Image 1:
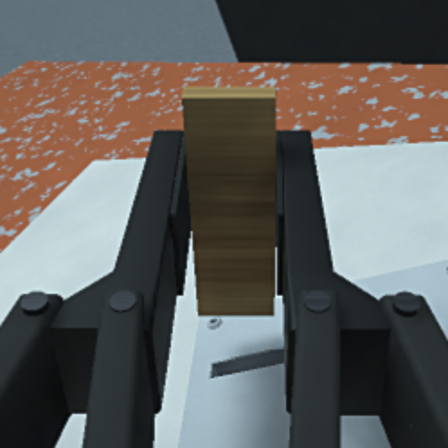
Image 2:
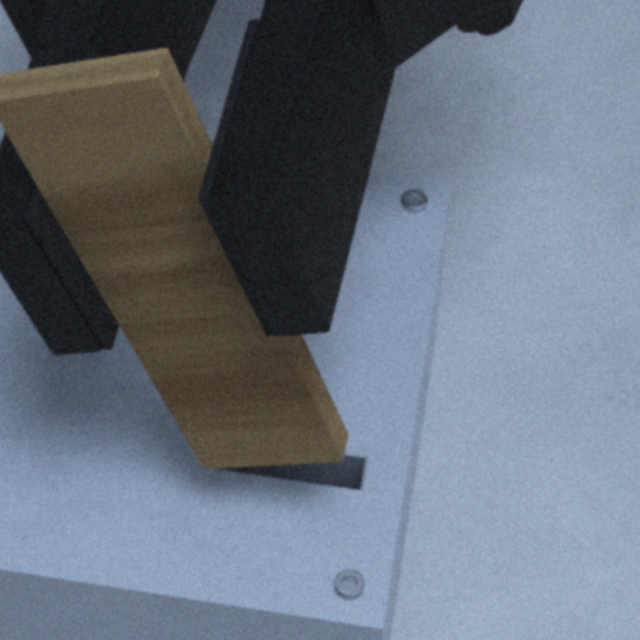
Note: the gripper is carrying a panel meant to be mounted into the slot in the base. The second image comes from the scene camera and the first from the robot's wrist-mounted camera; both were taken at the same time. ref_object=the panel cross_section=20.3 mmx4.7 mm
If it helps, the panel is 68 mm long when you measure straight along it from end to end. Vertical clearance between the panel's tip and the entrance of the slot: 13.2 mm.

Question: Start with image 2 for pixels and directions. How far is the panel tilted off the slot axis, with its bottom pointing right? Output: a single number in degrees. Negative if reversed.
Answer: +17
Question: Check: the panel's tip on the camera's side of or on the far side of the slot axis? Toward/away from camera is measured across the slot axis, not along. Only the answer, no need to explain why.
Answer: Camera's side
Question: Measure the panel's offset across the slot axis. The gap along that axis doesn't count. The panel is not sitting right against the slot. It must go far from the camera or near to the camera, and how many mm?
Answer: Far from the camera, by 6 mm.
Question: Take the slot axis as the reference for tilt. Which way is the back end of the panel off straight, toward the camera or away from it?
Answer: Away from the camera, by 10°.
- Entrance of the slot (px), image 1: [247, 362]
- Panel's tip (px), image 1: [236, 310]
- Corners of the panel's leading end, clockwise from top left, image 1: [199, 303], [274, 303], [274, 316], [197, 316]
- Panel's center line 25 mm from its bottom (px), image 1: [234, 240]
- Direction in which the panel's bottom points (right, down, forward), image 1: [0.01, 0.83, 0.56]
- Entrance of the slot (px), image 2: [291, 462]
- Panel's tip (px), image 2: [275, 452]
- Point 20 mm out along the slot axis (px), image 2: [288, 389]
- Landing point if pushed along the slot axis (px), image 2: [278, 498]
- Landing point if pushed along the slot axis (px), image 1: [252, 345]
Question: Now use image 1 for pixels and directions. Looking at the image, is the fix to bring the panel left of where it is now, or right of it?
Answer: The fix is to bring it left.
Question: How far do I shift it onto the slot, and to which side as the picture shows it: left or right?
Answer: 3 mm to the left
